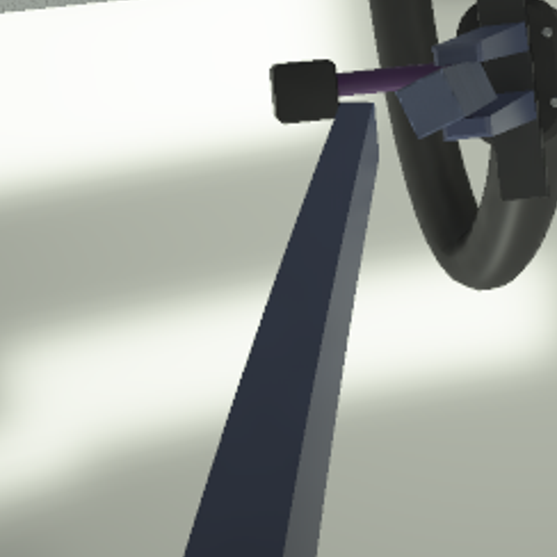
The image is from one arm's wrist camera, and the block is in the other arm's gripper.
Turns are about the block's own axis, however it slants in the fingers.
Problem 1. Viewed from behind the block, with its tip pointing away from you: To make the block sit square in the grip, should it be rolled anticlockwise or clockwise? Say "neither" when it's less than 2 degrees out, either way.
Anticlockwise
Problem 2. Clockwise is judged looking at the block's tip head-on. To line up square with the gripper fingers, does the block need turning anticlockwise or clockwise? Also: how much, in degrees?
Clockwise, 19 degrees
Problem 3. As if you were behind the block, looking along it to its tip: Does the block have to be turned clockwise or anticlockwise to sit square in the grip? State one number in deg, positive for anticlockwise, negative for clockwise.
19
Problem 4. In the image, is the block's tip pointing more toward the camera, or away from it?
Toward
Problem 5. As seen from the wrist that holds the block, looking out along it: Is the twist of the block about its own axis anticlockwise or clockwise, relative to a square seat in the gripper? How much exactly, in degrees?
Clockwise, 19 degrees
